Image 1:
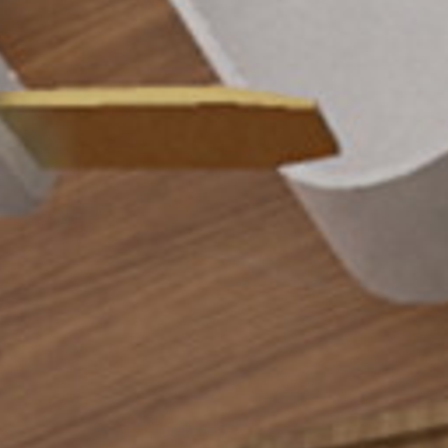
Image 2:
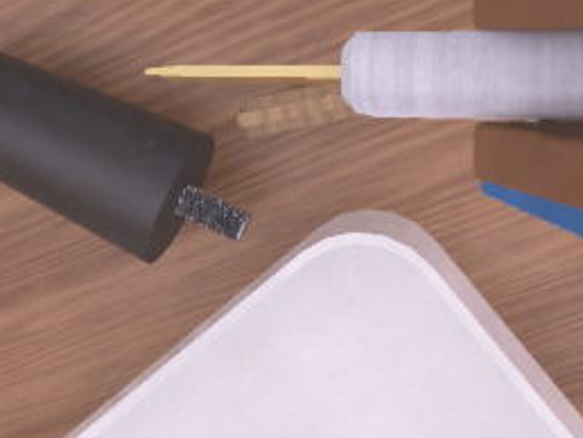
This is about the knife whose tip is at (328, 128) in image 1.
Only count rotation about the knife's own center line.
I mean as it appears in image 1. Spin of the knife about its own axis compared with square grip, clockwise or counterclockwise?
Counterclockwise
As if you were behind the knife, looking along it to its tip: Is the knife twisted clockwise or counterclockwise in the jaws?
Clockwise
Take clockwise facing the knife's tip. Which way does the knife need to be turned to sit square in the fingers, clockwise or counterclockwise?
Clockwise
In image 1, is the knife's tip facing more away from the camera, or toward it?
Toward
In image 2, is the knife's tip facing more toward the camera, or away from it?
Away
